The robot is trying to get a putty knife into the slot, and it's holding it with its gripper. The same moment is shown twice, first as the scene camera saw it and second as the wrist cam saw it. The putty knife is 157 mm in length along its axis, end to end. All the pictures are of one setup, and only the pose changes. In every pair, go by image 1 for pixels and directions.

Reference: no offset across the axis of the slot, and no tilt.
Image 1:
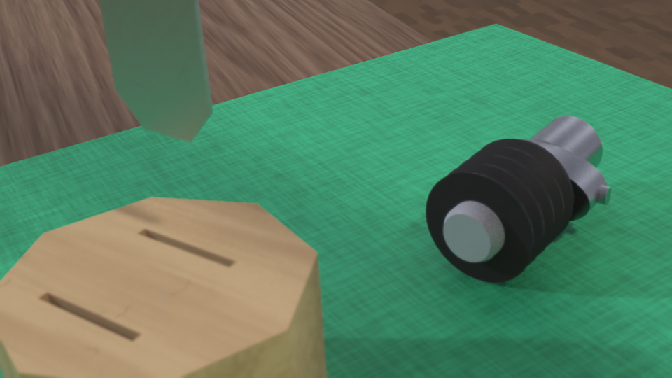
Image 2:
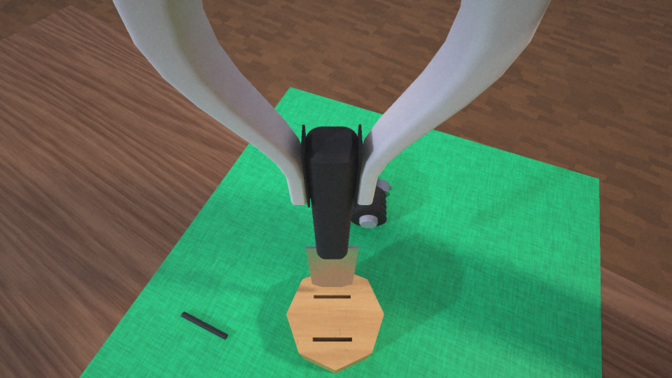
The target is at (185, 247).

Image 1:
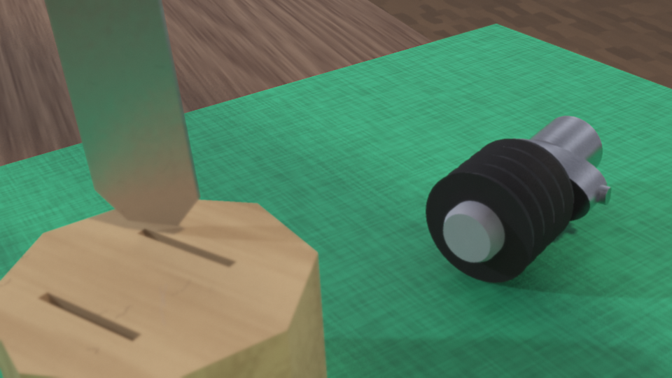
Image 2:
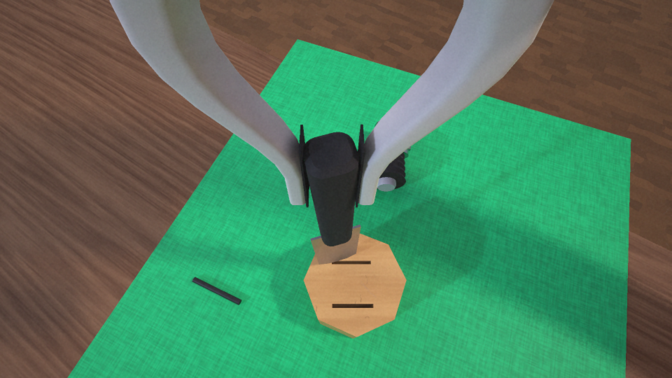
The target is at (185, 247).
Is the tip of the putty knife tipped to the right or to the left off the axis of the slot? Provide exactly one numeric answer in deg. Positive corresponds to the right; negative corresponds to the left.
3
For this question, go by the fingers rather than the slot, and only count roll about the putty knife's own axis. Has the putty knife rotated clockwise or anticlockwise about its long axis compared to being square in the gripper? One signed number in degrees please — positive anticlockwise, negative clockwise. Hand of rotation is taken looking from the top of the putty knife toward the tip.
16
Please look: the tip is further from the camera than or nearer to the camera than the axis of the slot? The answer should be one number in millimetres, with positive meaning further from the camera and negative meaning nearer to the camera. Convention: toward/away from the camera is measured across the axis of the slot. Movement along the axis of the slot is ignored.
8
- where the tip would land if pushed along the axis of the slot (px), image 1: (155, 234)

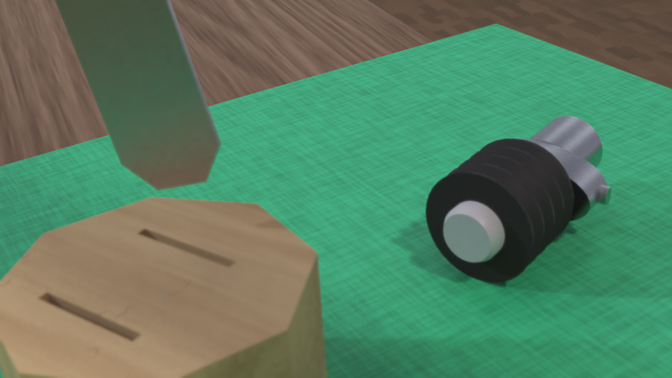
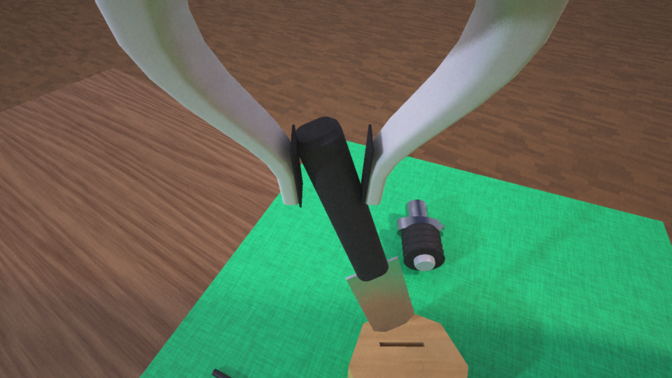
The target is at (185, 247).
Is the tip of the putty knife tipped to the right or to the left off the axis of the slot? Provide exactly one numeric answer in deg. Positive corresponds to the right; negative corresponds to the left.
12
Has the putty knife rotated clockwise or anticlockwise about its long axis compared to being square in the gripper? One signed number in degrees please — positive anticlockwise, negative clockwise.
16
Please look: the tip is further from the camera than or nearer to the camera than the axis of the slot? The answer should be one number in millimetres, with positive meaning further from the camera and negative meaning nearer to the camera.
7
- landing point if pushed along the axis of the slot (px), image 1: (188, 229)

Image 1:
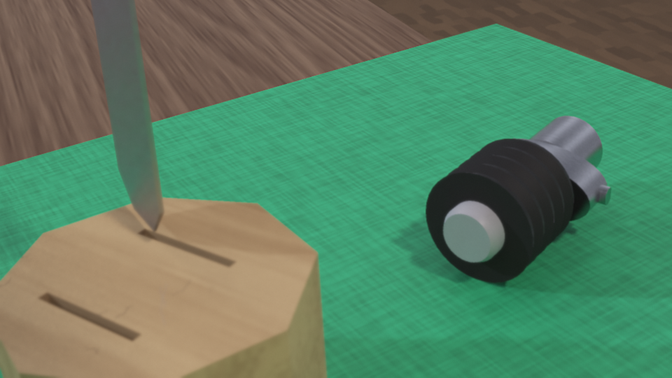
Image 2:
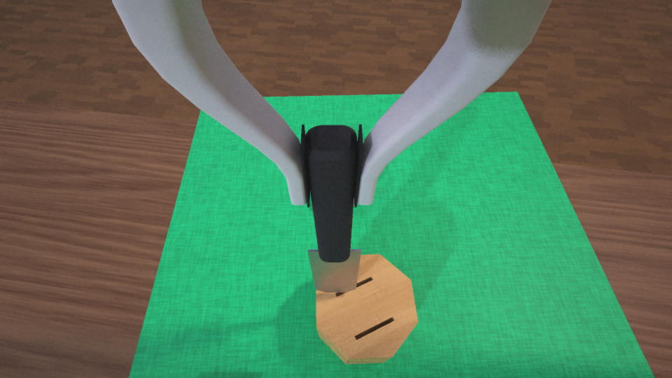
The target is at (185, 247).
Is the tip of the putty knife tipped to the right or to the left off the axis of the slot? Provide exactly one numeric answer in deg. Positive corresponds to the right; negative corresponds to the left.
-1
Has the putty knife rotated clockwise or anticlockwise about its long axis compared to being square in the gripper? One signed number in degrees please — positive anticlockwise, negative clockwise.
0
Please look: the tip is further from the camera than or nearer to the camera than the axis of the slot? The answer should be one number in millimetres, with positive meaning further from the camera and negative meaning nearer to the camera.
11
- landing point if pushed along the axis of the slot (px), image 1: (146, 228)
